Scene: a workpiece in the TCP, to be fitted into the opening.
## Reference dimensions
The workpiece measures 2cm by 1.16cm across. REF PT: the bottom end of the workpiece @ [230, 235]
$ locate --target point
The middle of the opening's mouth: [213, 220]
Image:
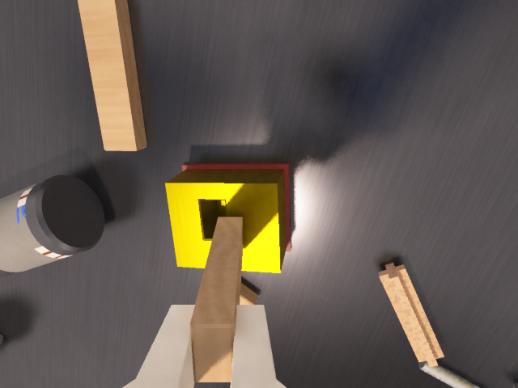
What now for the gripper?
Swing the workpiece's rear end 12° to the left, pivoting on its tip. Turn it 3° anticlockwise, as seen from its rear end. Move the workpiece 9.6 mm to the left and 5.6 mm toward the top of the picture. Then push it straight in.
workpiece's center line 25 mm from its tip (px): [227, 260]
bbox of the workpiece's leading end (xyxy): [219, 217, 241, 252]
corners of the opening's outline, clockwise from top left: [199, 200], [224, 200], [228, 240], [203, 239]
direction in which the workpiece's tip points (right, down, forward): [0.00, -0.32, 0.95]
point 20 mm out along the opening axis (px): [199, 238]
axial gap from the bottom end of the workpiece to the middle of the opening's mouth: 3.5 mm
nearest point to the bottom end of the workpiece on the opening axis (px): [211, 223]
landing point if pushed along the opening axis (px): [232, 232]
